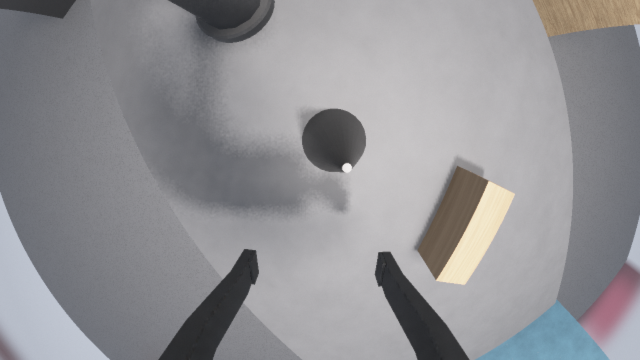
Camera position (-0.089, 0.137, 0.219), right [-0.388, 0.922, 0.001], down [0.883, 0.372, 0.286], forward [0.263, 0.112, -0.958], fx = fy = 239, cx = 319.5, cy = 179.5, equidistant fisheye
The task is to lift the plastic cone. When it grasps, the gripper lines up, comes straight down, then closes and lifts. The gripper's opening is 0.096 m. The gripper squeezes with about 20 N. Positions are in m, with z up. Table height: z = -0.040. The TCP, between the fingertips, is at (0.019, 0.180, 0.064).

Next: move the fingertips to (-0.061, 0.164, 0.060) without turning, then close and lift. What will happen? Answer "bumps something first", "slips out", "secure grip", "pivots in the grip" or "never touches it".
secure grip

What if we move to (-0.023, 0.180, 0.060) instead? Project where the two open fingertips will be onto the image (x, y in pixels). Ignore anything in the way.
(274, 217) and (400, 218)

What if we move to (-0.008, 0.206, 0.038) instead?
(300, 231) and (407, 231)
